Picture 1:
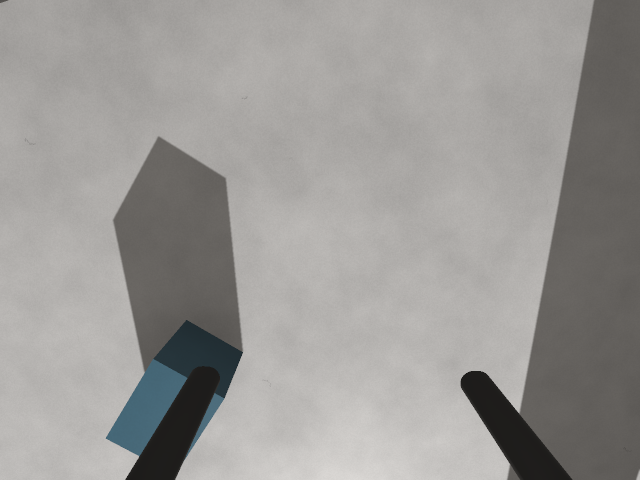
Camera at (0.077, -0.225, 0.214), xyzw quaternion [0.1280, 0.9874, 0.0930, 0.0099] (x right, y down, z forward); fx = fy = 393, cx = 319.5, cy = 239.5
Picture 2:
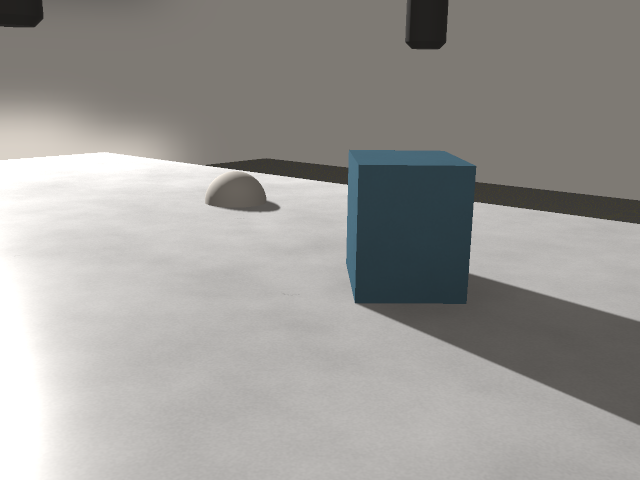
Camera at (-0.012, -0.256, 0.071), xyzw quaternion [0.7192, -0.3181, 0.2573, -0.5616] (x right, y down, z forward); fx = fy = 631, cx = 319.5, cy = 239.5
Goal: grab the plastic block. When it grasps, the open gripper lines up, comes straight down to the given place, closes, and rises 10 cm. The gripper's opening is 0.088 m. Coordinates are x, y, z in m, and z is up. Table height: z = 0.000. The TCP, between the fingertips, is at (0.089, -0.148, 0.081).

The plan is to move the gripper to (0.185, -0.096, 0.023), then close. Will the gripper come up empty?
Yes.
